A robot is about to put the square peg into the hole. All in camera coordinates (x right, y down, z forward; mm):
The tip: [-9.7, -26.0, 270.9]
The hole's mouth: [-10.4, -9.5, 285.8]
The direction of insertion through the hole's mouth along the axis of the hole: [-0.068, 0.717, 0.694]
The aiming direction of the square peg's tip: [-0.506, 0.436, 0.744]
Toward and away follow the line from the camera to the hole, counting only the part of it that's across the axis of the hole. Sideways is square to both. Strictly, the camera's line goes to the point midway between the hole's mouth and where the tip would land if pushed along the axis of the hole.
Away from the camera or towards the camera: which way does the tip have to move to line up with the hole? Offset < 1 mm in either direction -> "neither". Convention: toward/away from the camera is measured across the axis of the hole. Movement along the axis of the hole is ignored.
neither
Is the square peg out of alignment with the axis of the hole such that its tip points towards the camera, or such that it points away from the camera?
away
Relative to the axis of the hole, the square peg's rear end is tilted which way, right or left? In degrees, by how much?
27 deg right
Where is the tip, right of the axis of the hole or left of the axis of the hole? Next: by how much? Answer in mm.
0.8 mm left
